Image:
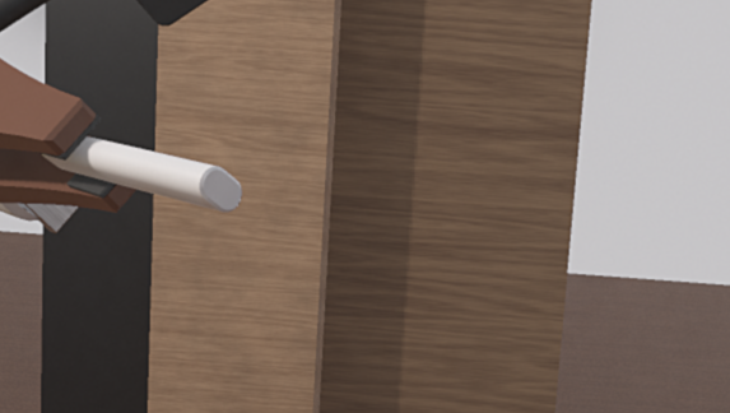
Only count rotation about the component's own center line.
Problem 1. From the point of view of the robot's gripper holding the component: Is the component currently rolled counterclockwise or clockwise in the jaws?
clockwise

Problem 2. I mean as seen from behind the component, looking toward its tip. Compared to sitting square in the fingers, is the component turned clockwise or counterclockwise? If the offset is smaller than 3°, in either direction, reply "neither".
clockwise

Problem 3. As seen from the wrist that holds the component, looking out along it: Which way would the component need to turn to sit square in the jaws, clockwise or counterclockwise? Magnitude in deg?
8° counterclockwise

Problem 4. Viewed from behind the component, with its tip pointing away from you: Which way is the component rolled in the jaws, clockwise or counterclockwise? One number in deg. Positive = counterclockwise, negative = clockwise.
-8
